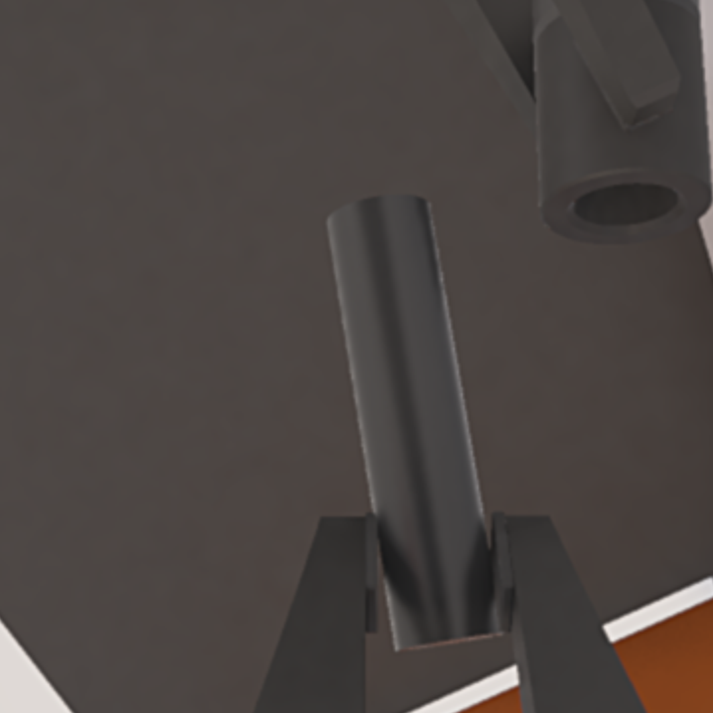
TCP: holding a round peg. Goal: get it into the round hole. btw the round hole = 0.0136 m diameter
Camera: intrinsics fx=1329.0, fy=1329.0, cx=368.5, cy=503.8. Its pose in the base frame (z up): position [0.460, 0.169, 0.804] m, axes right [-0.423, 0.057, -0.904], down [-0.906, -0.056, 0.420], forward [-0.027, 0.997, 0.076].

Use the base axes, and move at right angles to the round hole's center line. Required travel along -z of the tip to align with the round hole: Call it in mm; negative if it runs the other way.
27.7

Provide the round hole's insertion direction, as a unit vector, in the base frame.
[0.88, 0.28, -0.39]

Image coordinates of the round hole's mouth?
[625, 210]

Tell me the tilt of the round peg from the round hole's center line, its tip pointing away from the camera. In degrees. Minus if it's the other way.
-6.3

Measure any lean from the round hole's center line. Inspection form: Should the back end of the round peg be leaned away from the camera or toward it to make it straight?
The back end should be leaned 6.3° toward the camera.

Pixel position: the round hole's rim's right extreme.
[678, 207]

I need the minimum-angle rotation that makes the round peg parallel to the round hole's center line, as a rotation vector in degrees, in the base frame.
[0, 8, 6]

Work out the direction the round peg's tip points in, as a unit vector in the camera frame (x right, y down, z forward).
[-0.16, -0.98, 0.13]

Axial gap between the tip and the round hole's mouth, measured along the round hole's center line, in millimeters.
5.5 mm

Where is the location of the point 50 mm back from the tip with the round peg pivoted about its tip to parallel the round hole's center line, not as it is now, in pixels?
[381, 620]

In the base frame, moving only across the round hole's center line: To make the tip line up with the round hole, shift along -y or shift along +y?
+y

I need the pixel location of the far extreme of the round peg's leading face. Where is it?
[382, 231]

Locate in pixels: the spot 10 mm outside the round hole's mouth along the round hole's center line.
[629, 281]

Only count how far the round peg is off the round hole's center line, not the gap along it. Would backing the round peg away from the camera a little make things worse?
No

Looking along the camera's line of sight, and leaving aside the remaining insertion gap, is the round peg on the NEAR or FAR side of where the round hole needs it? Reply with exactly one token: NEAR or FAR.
NEAR

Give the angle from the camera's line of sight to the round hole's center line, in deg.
65.0 degrees

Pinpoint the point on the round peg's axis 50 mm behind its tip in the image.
[445, 619]

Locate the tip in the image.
[378, 215]

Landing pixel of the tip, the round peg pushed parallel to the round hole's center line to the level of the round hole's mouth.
[378, 173]
